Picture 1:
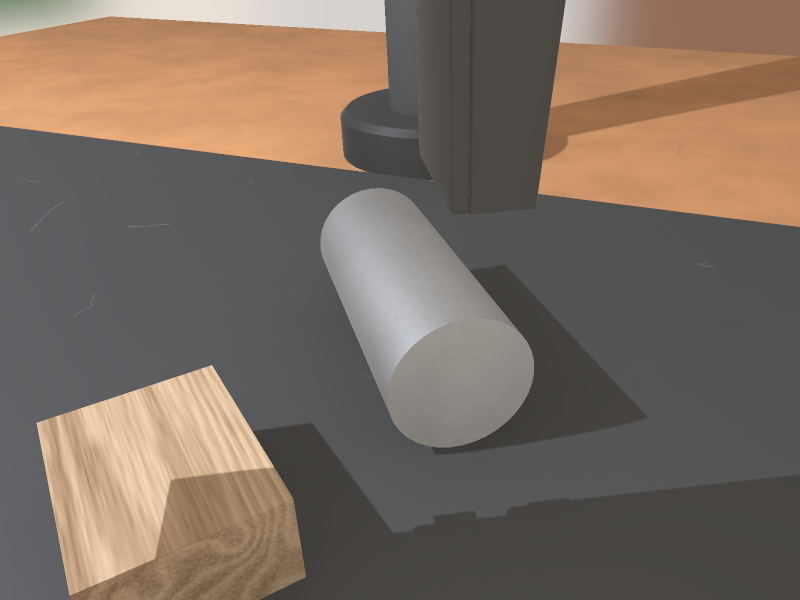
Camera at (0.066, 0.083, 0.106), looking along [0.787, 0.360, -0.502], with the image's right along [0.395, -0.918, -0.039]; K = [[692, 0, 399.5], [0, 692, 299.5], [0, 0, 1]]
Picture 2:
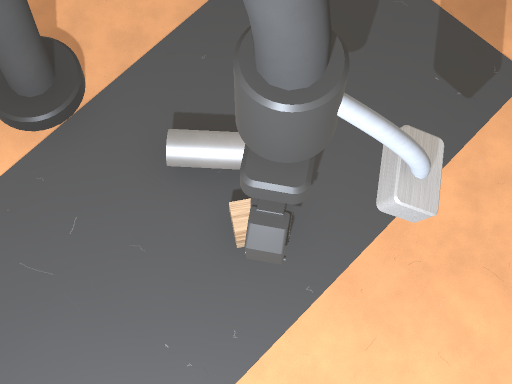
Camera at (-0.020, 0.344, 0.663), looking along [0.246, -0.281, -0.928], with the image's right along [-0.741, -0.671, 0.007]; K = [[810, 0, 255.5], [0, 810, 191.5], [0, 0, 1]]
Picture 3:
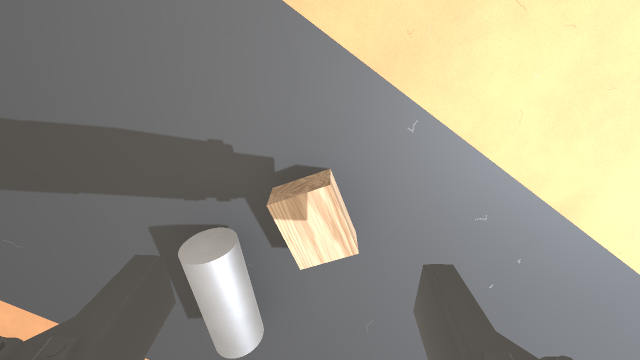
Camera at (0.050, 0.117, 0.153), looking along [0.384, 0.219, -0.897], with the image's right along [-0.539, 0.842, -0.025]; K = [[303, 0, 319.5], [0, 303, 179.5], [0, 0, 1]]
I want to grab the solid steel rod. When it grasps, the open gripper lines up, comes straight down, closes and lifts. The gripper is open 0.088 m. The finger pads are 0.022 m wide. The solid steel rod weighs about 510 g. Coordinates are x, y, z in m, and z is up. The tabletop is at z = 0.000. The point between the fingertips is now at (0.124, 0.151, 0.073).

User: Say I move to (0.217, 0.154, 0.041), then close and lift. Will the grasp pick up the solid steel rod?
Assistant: No
